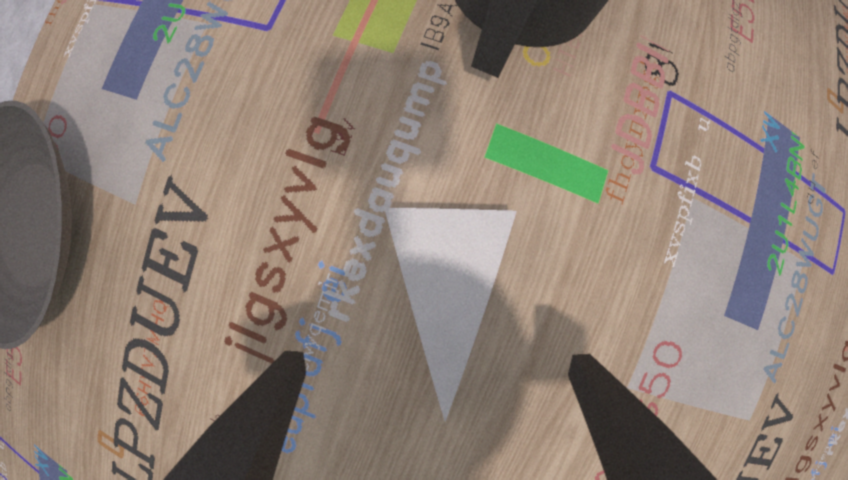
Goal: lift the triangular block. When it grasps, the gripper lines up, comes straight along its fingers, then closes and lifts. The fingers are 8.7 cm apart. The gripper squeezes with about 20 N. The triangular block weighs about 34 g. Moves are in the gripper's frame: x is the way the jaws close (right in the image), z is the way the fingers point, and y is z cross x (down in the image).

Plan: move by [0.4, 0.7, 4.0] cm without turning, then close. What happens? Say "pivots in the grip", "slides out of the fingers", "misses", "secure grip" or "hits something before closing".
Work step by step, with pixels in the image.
Open fingertips: [338, 316] and [548, 319]
Their height above the table: 1.0 cm
Way in: clear.
The fingers overlap it by 0.9 cm from their tips.
Width at the pads: 2.7 cm
Once gripped, the pads press on it about 15° from head-on.
Weight: about 34 g
Center of mass: [448, 281]
The pads can hold that.
Answer: secure grip

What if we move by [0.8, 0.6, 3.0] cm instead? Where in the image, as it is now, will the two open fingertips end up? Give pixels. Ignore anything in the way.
[344, 331] and [564, 332]

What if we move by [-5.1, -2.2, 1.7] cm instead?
[180, 273] and [417, 282]

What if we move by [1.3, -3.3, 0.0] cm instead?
[338, 270] and [628, 274]

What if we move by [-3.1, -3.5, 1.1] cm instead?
[214, 247] and [483, 253]
